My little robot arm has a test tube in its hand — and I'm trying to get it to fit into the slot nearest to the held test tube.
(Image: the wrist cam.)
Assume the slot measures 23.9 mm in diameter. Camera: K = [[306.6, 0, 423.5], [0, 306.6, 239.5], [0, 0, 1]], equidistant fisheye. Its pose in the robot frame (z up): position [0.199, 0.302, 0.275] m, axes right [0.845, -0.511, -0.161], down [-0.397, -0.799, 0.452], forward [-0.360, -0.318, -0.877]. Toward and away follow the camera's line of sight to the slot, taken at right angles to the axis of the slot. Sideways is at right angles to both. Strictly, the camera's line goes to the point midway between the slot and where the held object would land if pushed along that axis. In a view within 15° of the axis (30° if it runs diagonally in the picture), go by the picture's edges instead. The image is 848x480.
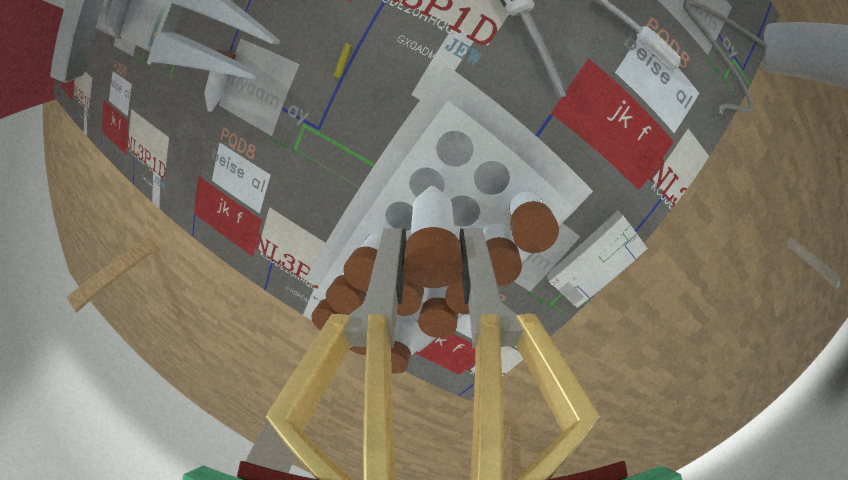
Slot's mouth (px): [426, 184]
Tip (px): [432, 189]
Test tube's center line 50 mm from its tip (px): [432, 240]
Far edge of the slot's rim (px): [419, 199]
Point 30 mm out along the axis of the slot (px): [418, 199]
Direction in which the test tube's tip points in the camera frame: [0.02, -0.64, 0.76]
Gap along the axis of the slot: 10.9 mm
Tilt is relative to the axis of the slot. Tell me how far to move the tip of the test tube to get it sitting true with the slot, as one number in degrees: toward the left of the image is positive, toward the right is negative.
-13°
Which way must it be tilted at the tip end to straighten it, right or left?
right
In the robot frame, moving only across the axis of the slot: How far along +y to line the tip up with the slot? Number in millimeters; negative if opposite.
2.4
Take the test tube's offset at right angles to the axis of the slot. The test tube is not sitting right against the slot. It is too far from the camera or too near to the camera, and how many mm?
Too near to the camera, by 2.6 mm.
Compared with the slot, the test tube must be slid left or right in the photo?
Left
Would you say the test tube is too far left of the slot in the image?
No
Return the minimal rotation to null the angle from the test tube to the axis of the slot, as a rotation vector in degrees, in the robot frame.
[-15, 0, 0]
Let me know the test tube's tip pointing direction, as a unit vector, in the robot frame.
[-0.01, 0.26, -0.96]
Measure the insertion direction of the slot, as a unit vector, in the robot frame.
[0.00, 0.00, -1.00]
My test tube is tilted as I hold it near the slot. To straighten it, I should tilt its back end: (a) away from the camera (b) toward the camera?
b
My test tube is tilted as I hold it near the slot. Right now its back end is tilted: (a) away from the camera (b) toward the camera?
a
